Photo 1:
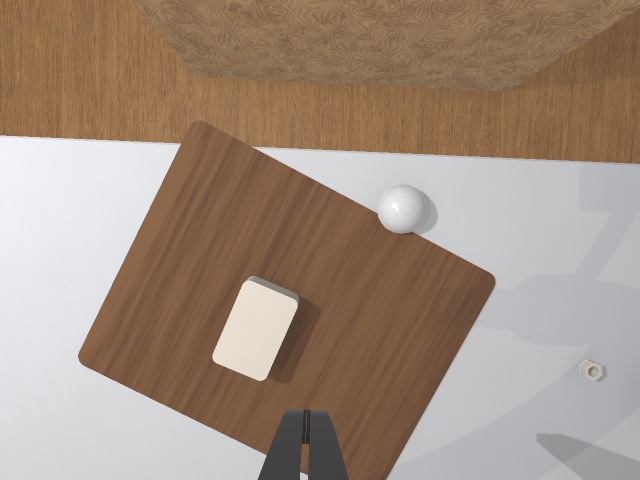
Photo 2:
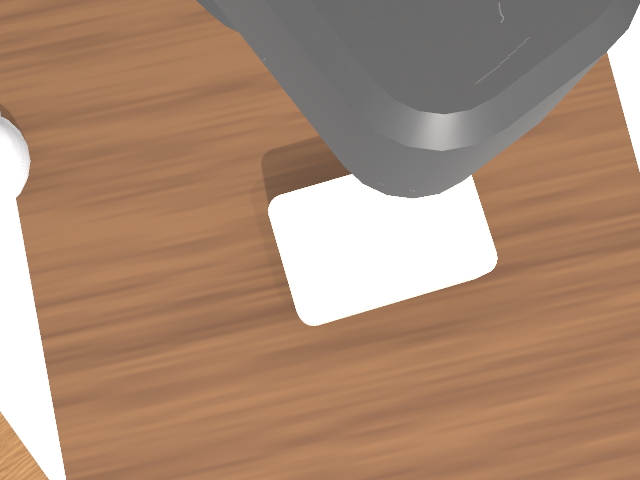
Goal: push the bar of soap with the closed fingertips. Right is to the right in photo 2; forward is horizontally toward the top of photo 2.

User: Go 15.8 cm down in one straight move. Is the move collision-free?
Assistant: Yes
